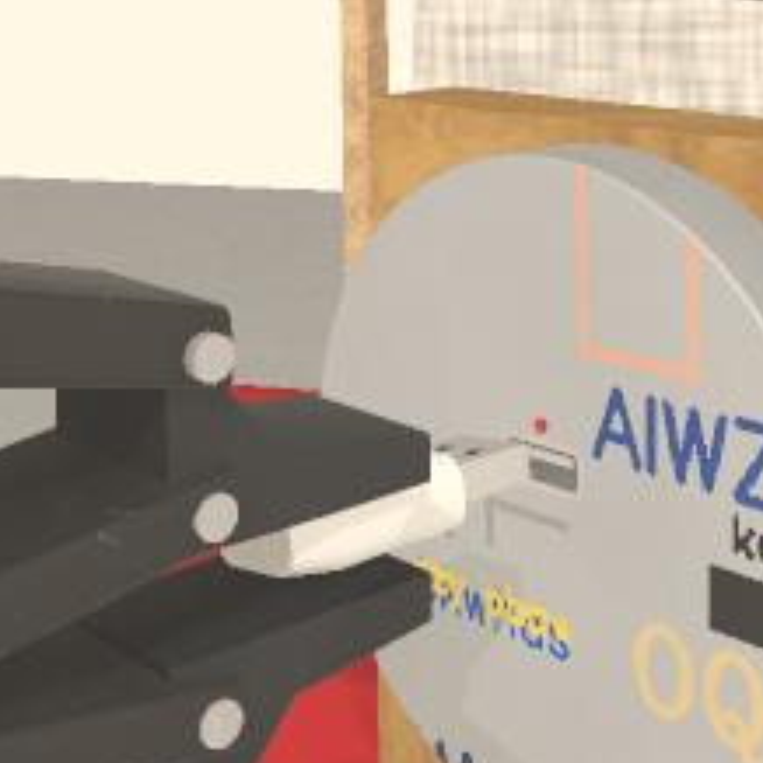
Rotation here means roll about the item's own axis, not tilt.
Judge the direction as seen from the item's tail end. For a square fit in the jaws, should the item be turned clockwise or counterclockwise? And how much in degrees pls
9° clockwise
